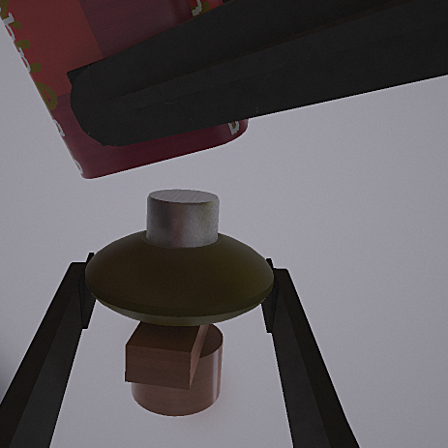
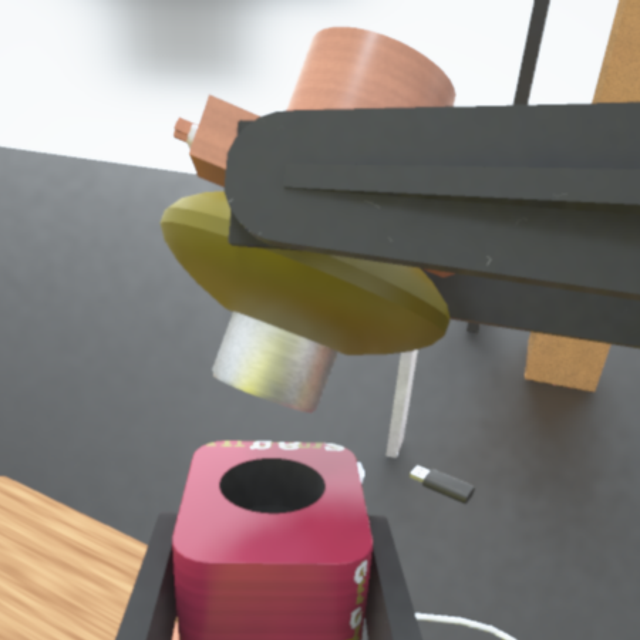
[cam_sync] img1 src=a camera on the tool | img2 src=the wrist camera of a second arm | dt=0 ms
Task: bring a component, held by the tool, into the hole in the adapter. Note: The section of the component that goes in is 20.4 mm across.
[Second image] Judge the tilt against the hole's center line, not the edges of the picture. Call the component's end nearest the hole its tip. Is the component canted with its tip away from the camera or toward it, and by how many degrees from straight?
Tip toward the camera, 19°

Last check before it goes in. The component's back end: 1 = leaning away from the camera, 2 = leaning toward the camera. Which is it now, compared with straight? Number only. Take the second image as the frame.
1

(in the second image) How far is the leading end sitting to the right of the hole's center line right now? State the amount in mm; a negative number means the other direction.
-2

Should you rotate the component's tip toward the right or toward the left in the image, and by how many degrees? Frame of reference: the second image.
Toward the right, 19°

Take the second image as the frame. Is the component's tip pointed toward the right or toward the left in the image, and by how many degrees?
Toward the left, 19°
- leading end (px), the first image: (183, 195)
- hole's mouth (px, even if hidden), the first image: (158, 136)
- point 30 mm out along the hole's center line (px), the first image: (196, 230)
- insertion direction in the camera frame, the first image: [-0.31, -0.84, -0.44]
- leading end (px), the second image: (263, 393)
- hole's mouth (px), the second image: (272, 483)
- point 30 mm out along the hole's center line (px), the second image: (275, 338)
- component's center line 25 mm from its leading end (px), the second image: (311, 264)
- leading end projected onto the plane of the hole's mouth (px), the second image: (262, 482)
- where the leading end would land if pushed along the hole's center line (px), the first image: (158, 134)

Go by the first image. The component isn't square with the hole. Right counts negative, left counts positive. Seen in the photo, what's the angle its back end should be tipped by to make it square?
-24°

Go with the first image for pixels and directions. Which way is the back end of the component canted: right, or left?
It's canted left.
